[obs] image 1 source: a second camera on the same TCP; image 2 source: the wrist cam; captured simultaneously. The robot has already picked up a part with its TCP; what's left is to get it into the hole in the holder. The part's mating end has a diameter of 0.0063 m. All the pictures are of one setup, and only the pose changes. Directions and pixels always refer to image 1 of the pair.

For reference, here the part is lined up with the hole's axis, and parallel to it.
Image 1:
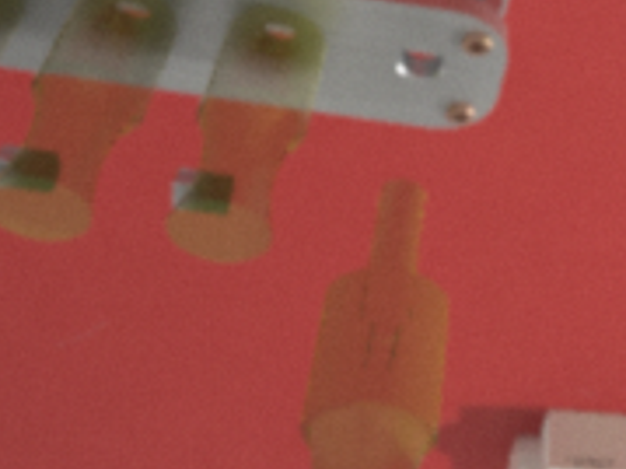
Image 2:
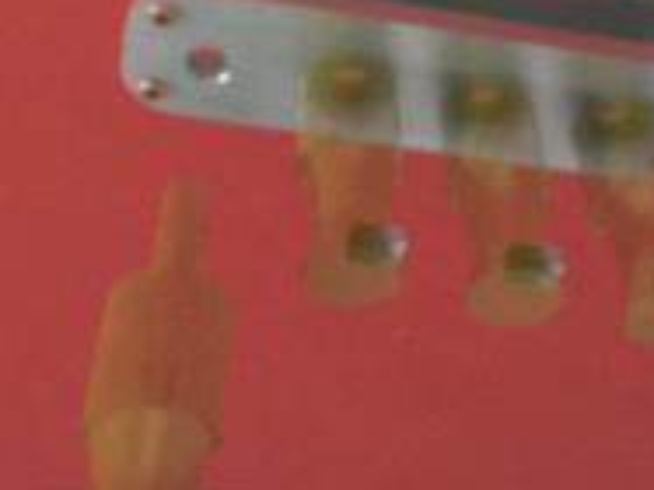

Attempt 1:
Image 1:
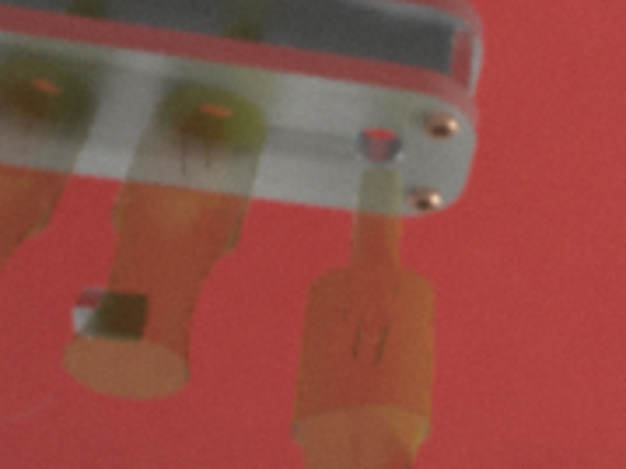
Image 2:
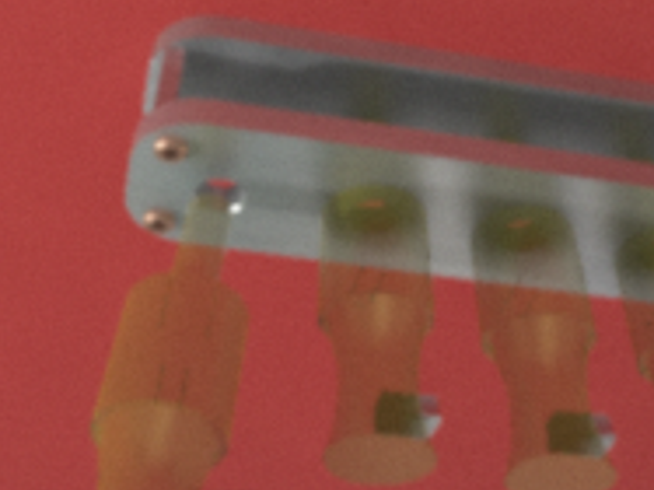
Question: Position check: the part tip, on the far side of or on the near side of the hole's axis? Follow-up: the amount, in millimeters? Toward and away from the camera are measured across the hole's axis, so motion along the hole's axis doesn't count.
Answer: far side, 2.2 mm
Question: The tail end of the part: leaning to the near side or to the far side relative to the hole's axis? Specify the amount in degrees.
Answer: far side, 4°
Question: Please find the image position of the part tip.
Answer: (380, 178)

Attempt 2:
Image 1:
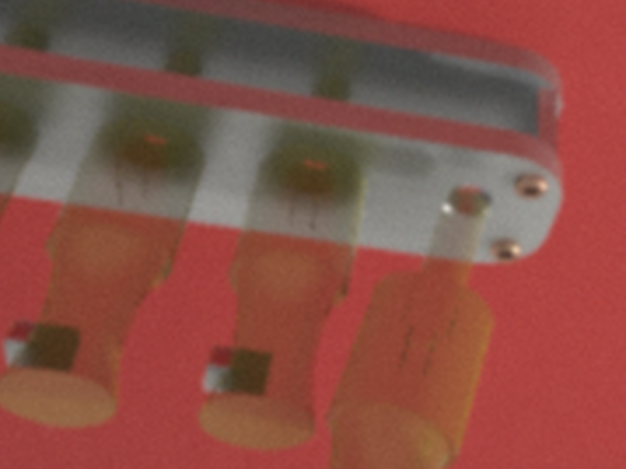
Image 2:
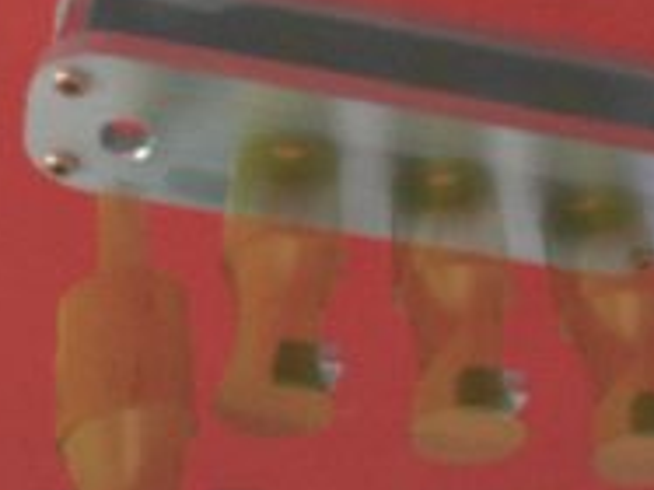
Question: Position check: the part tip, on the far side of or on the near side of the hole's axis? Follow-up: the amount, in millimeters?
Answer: near side, 6.4 mm
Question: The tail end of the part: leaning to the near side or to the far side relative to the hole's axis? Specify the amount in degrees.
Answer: near side, 1°
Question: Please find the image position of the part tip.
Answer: (466, 201)

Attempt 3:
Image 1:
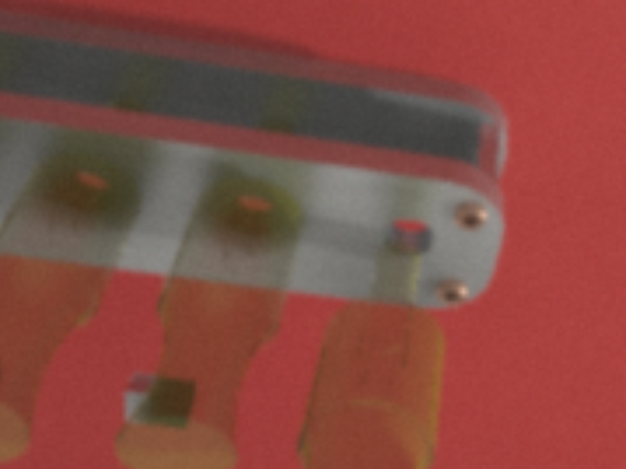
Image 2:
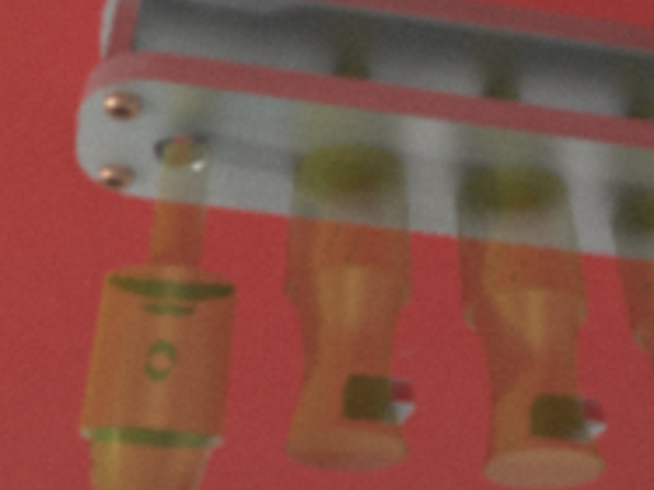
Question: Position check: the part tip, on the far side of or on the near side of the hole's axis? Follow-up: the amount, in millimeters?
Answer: far side, 3.0 mm
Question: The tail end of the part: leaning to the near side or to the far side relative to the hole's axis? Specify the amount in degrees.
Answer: near side, 11°
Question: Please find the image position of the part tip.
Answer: (398, 257)

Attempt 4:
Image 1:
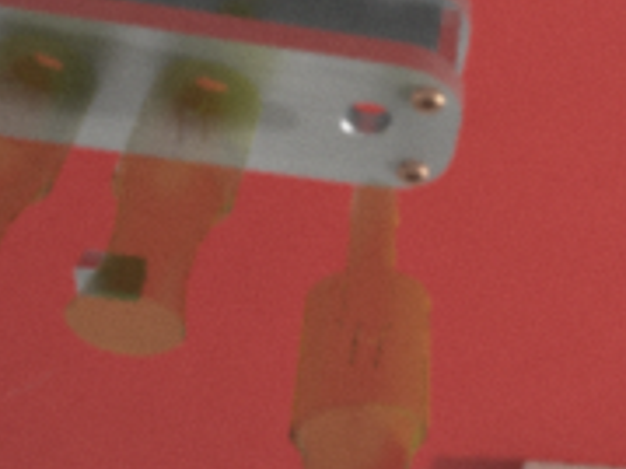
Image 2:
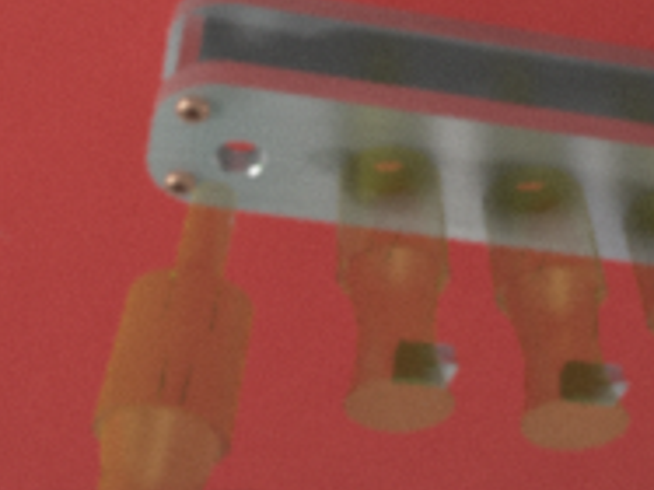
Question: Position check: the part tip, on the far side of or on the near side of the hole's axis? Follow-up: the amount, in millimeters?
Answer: far side, 3.7 mm
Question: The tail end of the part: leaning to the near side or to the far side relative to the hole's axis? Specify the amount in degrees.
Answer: near side, 1°
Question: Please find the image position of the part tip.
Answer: (375, 193)
